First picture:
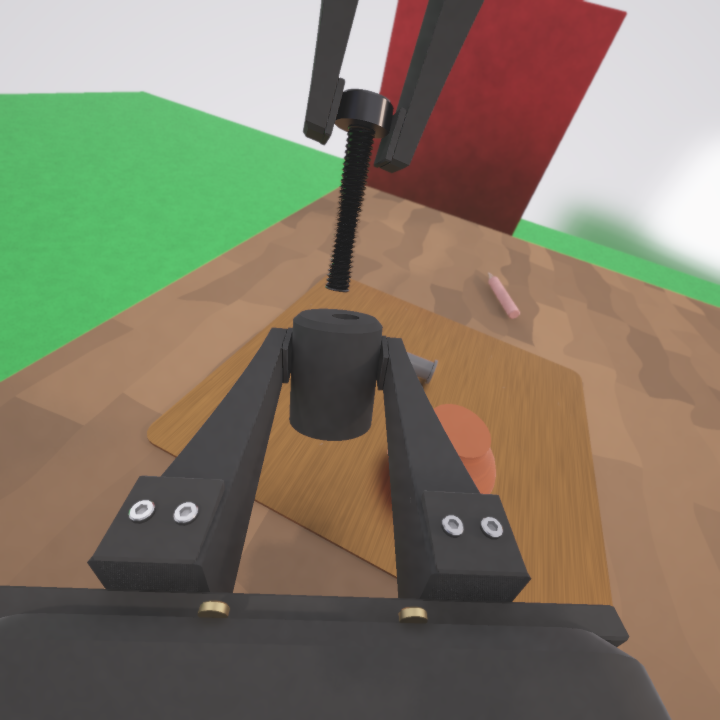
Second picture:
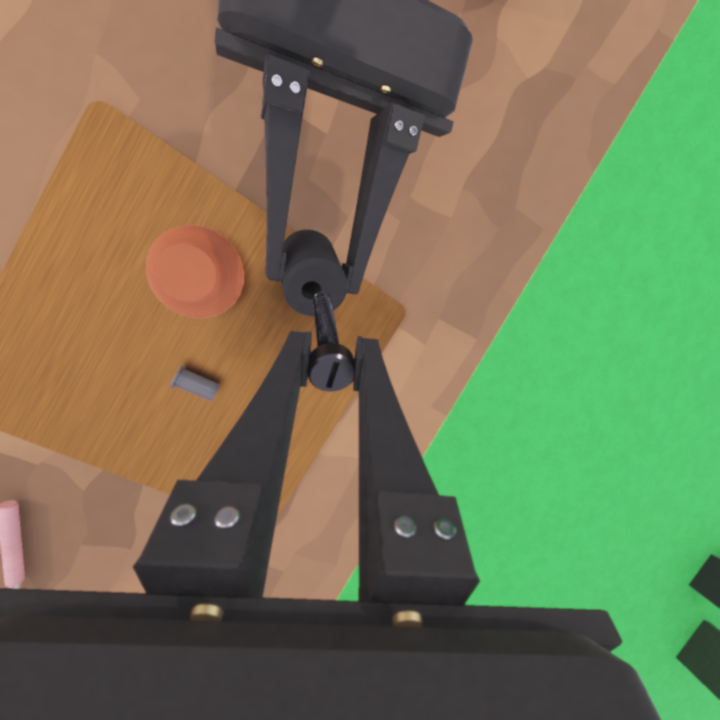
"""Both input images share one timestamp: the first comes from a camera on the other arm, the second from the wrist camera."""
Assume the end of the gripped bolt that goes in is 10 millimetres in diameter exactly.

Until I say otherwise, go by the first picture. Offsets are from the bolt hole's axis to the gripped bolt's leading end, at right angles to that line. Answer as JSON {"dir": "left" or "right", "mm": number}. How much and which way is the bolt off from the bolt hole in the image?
{"dir": "left", "mm": 4}
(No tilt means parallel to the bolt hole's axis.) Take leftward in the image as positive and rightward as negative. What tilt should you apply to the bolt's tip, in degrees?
-4.5°
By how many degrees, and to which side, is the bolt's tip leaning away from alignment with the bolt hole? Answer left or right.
4.5 degrees, left
